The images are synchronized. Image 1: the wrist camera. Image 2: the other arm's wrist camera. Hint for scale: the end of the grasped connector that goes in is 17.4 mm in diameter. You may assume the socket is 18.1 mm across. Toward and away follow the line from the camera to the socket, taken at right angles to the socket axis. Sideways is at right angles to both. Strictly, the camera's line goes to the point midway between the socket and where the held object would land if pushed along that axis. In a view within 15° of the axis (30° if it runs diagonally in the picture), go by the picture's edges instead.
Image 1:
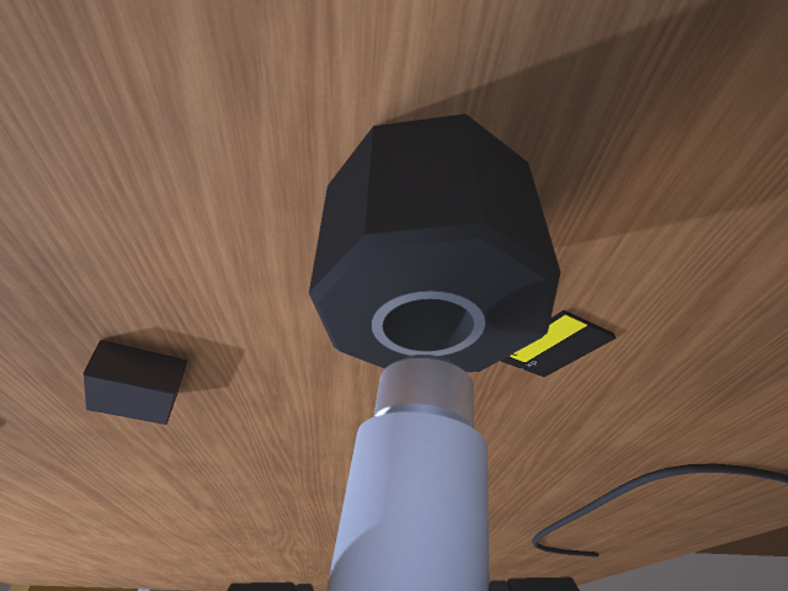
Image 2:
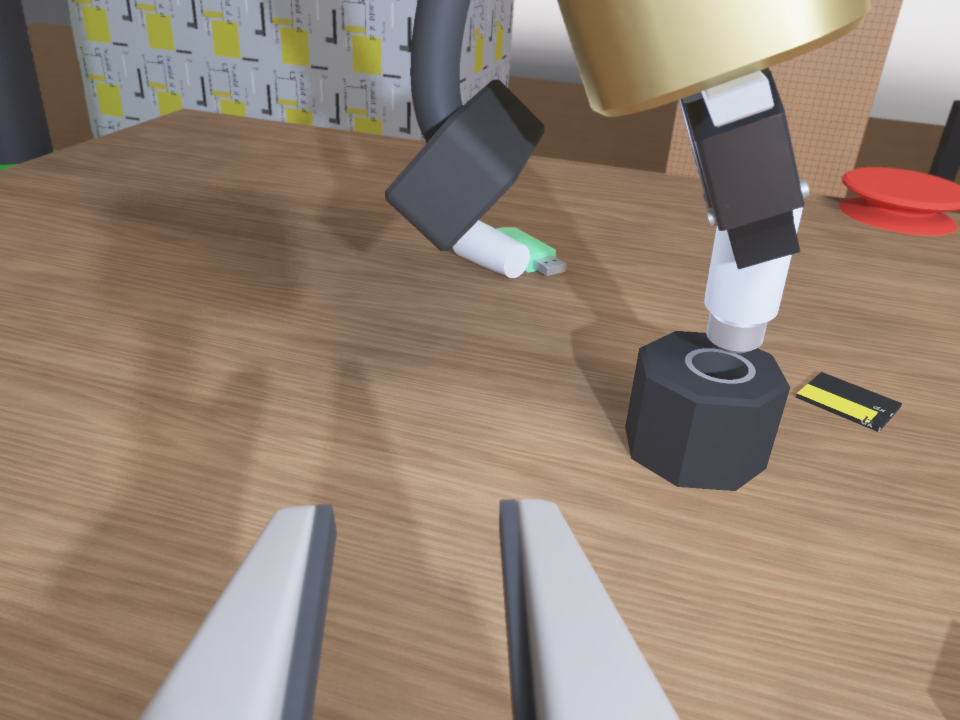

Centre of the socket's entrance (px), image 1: [427, 327]
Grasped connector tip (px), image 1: [427, 372]
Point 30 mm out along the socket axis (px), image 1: [434, 485]
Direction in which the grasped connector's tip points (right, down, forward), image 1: [0.13, -0.74, 0.66]
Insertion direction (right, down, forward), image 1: [0.02, -0.78, 0.63]
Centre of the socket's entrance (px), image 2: [720, 365]
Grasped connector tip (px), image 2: [733, 342]
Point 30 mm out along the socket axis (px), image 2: [740, 280]
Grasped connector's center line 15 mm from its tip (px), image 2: [741, 302]
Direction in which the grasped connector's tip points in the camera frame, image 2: [0.02, 0.81, 0.59]
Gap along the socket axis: 0.9 cm
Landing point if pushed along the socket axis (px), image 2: [727, 366]
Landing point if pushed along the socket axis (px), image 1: [426, 333]
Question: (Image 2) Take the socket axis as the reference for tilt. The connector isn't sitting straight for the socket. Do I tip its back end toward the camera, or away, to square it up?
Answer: Away
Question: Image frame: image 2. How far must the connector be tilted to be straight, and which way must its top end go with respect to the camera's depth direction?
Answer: 6.9 degrees, top end away from the camera
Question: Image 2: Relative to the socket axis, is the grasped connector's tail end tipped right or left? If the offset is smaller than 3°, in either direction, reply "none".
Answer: none
